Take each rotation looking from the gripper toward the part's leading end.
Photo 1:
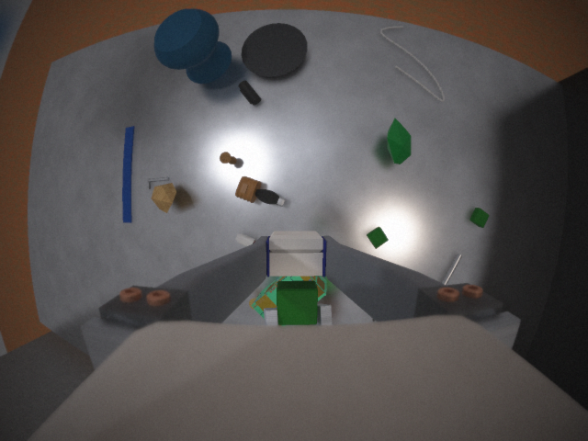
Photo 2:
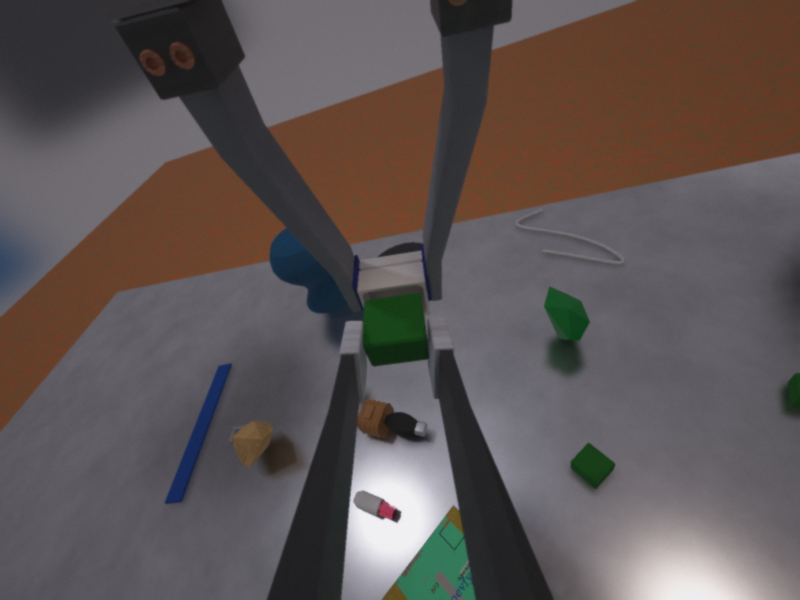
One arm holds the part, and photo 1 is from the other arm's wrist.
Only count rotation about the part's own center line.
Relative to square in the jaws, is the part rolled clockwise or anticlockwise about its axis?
Anticlockwise
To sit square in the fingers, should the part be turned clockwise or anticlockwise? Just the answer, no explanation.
Clockwise
